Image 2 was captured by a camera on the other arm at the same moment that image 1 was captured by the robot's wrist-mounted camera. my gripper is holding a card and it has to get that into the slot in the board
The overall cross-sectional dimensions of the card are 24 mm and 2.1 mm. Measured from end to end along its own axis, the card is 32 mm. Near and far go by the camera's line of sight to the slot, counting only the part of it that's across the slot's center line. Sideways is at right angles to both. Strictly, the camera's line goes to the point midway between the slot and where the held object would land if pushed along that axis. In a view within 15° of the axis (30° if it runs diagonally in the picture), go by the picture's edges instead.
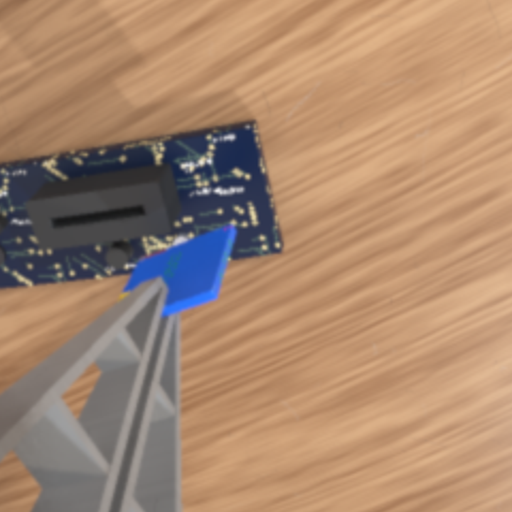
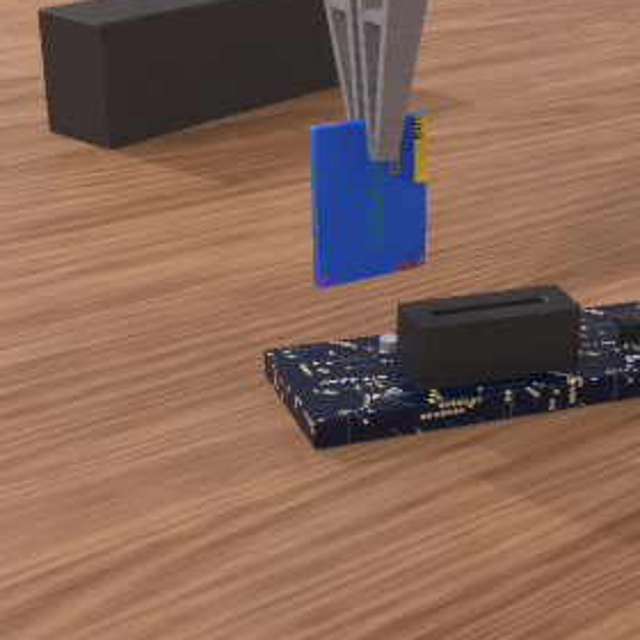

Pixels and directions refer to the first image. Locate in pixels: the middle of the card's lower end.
(187, 244)
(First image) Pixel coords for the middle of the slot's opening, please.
(96, 217)
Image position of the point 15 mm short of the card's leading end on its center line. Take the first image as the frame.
(175, 274)
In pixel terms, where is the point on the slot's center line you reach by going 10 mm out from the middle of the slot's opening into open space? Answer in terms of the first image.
(84, 234)
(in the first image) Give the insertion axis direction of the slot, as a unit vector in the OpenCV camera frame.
[0.00, -0.22, 0.98]
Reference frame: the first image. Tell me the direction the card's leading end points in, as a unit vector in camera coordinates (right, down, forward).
[0.00, -0.22, 0.98]
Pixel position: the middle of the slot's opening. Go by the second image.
(490, 305)
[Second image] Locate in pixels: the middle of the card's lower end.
(370, 275)
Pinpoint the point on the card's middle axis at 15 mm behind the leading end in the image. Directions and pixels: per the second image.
(370, 204)
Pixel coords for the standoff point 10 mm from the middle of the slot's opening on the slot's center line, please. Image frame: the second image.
(491, 259)
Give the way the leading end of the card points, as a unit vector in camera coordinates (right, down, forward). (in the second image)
[-0.09, 0.89, 0.44]
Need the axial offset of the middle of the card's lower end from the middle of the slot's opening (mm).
6
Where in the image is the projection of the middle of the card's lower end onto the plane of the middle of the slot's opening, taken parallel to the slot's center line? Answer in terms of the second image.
(370, 304)
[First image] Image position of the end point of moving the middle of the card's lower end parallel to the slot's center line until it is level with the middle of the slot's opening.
(192, 233)
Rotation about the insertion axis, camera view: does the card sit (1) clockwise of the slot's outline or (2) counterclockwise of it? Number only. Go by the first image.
2
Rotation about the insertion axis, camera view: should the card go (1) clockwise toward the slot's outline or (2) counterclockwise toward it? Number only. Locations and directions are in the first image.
1
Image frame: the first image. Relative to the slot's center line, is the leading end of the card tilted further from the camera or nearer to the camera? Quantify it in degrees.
0 degrees
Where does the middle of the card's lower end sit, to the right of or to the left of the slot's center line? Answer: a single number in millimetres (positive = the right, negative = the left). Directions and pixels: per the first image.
22
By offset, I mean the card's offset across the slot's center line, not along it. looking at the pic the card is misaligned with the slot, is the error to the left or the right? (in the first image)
to the right
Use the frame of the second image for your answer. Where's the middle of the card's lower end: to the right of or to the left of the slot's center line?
Left
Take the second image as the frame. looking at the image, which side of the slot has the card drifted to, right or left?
left
